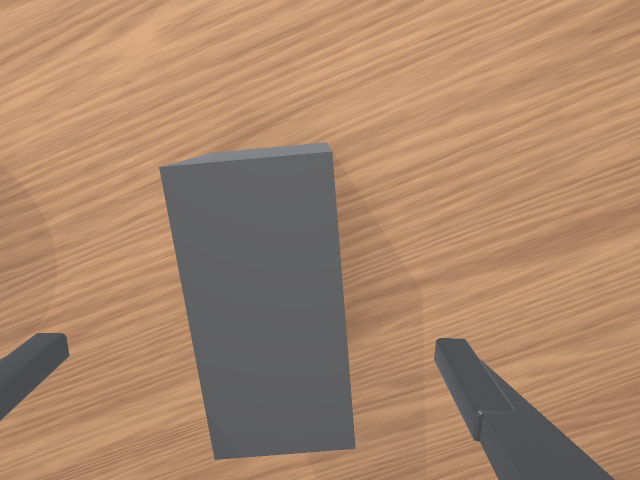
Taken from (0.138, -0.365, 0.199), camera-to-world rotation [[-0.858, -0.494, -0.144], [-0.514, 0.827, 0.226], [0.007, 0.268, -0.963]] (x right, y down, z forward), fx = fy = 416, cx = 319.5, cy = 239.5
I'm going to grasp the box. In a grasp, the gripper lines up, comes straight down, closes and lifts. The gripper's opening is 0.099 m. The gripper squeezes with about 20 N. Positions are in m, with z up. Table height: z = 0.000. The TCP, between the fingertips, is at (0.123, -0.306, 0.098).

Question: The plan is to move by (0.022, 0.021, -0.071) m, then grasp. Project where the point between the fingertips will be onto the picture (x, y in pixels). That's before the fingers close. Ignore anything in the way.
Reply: (210, 278)

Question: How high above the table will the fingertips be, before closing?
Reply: 0.027 m

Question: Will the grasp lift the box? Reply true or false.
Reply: false
